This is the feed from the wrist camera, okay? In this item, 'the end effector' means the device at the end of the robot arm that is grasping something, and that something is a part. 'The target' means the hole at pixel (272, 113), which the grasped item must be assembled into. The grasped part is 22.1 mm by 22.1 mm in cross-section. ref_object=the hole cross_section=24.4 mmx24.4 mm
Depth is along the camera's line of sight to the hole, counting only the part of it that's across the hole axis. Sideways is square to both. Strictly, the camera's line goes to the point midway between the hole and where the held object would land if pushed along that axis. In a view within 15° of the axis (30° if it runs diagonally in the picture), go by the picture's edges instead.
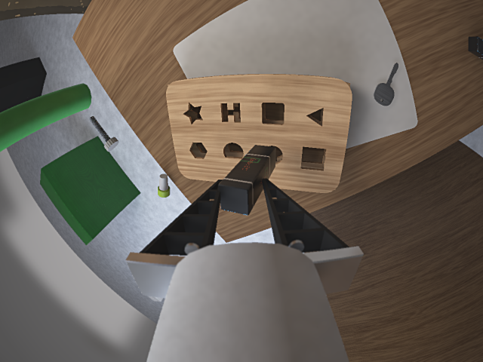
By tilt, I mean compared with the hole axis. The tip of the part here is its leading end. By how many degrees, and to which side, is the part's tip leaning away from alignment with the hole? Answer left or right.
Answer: 5 degrees, right

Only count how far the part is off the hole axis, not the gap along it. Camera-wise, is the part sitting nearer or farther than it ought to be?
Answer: farther

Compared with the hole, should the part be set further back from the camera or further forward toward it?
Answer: Further forward
